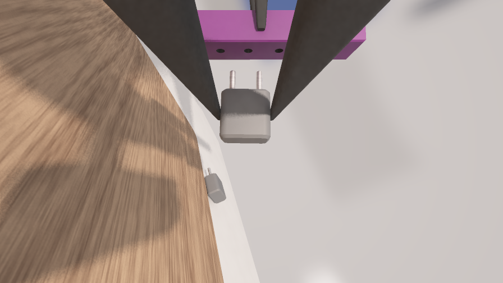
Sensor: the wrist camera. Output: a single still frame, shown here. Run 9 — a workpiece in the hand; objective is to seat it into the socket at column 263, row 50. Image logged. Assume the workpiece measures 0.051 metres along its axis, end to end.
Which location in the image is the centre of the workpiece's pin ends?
(246, 71)
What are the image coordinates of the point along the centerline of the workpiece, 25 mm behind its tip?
(245, 104)
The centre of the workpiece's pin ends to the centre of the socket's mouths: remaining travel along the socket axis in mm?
4.0 mm
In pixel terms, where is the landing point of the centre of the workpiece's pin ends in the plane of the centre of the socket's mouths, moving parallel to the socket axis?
(246, 66)
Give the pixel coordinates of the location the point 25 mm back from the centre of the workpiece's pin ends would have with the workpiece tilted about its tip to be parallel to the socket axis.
(246, 105)
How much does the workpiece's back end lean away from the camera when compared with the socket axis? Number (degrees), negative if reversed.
-9
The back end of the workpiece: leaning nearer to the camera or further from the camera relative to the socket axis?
Nearer
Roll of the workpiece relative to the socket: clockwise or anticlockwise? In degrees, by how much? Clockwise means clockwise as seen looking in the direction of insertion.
0°
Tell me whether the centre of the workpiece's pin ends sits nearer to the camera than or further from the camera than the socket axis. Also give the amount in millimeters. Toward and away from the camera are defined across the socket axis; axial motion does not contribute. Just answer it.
21.7 mm further
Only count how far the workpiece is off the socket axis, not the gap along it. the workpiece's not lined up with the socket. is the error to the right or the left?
to the left
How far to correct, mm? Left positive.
-11.9 mm
